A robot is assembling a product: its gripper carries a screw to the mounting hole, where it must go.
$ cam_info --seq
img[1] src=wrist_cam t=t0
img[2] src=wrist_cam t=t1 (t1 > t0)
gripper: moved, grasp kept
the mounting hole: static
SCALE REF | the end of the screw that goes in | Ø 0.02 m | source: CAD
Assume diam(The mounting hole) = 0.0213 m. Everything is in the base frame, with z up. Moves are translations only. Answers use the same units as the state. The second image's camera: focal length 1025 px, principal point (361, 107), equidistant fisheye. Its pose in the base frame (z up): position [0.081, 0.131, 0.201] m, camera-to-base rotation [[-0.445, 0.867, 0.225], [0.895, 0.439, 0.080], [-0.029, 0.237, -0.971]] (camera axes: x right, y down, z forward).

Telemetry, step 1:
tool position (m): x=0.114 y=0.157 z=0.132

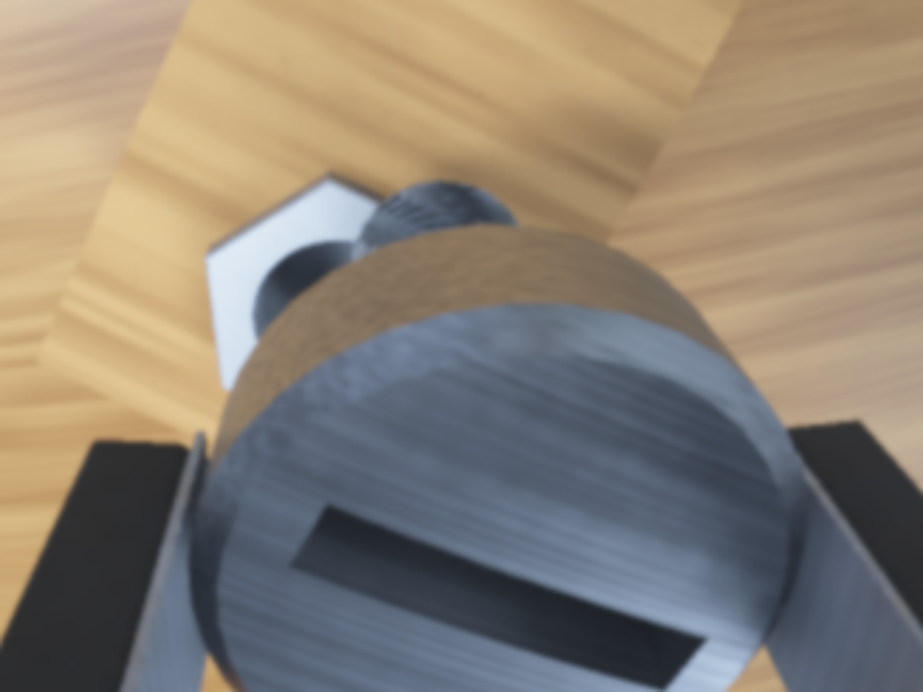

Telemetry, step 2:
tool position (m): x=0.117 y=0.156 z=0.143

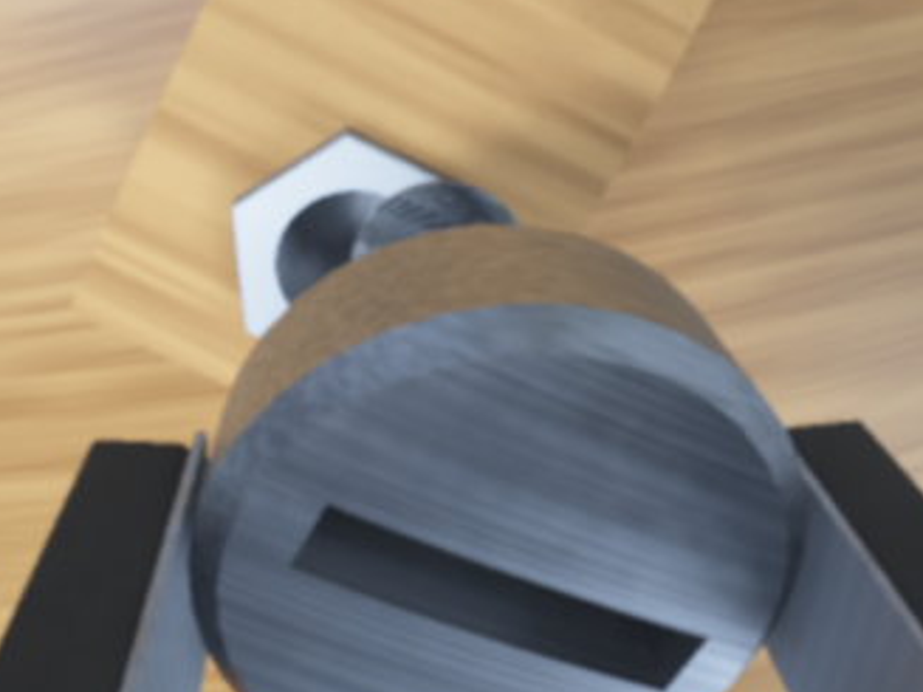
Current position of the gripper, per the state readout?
x=0.117 y=0.156 z=0.143
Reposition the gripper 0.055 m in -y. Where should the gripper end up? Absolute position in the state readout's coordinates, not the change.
x=0.117 y=0.101 z=0.143
